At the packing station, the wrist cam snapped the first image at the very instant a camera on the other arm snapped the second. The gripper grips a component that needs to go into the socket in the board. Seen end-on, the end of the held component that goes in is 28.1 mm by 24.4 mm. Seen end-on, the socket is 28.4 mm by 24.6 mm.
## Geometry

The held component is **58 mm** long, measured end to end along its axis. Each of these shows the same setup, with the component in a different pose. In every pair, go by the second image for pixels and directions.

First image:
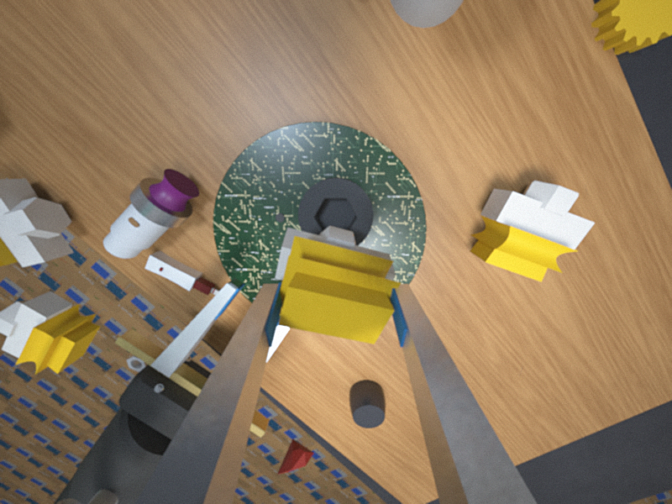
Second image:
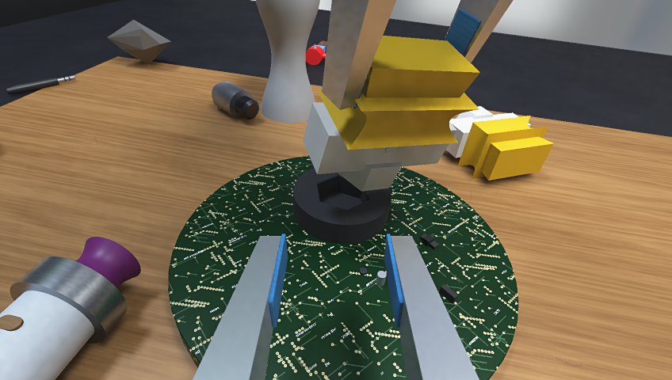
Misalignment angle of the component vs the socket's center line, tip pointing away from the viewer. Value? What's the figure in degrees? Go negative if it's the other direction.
8
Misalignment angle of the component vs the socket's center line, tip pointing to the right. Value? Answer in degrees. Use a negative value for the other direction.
-10
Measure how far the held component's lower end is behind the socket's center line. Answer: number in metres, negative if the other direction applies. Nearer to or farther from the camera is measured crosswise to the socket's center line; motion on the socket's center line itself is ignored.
-0.0087
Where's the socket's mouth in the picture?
(342, 191)
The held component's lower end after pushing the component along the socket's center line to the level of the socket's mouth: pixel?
(359, 204)

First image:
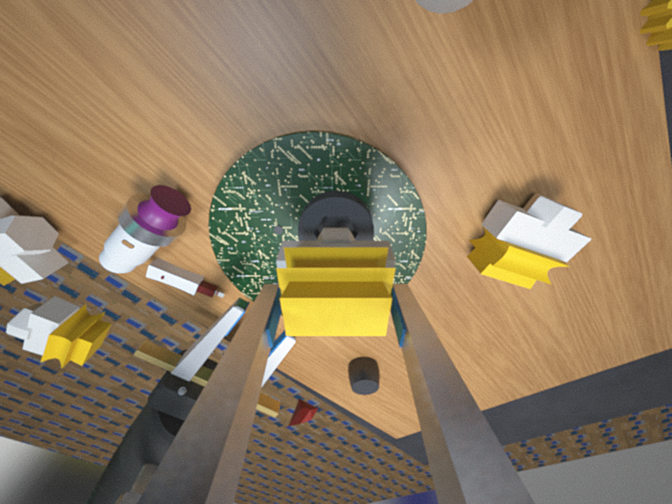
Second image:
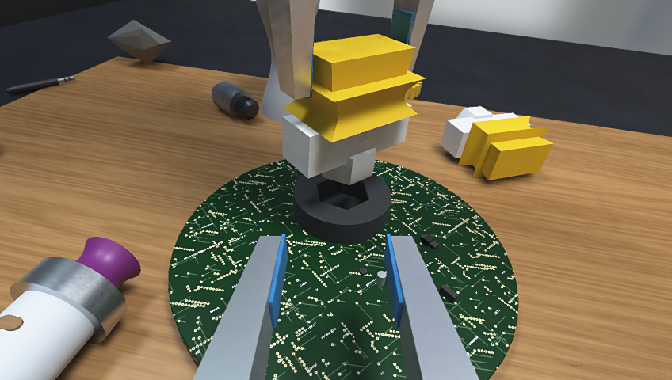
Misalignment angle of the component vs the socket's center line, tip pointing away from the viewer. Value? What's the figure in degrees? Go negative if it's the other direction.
0
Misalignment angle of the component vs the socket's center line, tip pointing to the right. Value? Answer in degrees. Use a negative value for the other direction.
0
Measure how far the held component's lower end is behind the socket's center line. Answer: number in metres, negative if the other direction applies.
0.0000
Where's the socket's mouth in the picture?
(342, 191)
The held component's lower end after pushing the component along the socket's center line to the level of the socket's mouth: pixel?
(342, 191)
